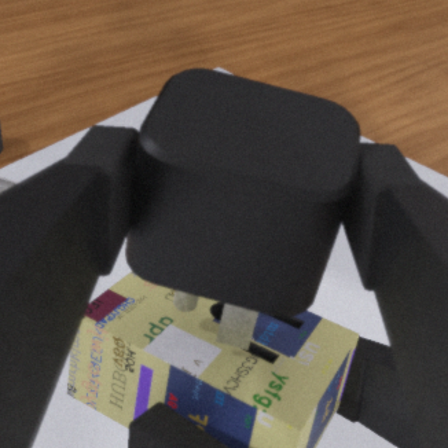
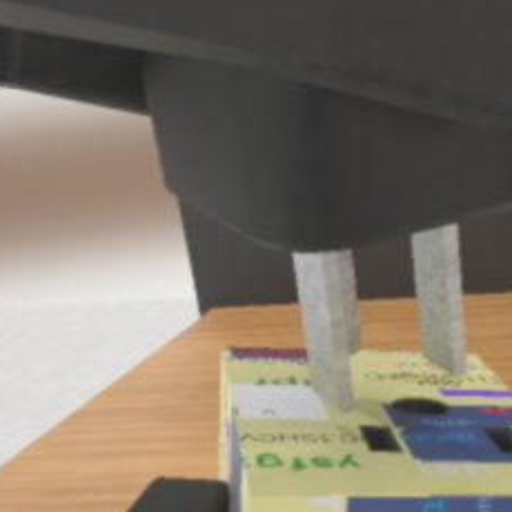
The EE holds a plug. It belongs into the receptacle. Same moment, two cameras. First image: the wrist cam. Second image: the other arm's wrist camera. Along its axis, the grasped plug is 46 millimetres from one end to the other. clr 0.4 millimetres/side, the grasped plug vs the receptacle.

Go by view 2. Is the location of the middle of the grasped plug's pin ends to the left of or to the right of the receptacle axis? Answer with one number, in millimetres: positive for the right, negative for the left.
-7.2
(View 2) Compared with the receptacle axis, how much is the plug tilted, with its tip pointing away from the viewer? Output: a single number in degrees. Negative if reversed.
8.8
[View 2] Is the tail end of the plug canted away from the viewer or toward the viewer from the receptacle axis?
Toward
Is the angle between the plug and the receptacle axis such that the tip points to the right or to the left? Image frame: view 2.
Right
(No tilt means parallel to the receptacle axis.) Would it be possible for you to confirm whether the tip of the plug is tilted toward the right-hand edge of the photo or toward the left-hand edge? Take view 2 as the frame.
It is tilted toward the right-hand edge.
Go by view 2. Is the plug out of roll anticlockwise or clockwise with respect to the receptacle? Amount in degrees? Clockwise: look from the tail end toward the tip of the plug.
Anticlockwise, 18.8°
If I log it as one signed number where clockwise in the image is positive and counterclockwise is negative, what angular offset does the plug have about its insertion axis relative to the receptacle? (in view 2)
-18.8°
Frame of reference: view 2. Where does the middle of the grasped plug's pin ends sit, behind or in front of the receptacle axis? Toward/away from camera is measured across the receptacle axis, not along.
Behind
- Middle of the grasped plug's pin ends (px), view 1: (213, 311)
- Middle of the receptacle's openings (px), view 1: (249, 323)
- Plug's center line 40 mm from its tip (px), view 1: (250, 154)
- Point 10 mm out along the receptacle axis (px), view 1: (258, 282)
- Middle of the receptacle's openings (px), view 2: (433, 423)
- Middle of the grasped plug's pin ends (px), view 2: (366, 369)
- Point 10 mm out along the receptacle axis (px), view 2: (441, 326)
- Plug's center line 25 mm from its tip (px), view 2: (337, 121)
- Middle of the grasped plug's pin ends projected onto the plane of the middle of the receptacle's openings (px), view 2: (364, 405)
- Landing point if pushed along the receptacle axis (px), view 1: (210, 327)
